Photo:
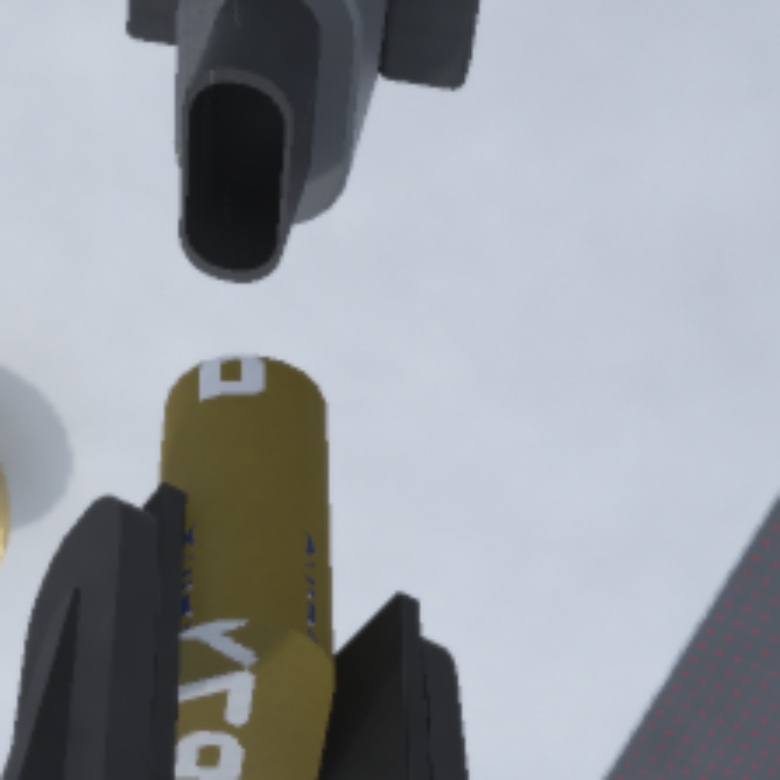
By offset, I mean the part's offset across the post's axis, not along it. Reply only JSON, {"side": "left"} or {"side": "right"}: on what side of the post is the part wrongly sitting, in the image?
{"side": "right"}
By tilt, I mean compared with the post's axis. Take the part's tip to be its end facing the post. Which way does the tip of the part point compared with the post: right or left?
Left
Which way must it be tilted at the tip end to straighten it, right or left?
right
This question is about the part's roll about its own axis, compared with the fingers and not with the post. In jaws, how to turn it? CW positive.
+27°
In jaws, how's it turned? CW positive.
-27°
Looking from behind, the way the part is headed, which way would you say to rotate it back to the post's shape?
Counterclockwise.
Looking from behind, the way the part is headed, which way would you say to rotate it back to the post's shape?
Counterclockwise.
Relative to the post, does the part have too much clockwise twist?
Yes.
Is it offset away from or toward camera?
Away
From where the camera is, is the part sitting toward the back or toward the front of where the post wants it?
back
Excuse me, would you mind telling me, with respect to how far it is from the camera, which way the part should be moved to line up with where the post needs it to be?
Nearer the camera
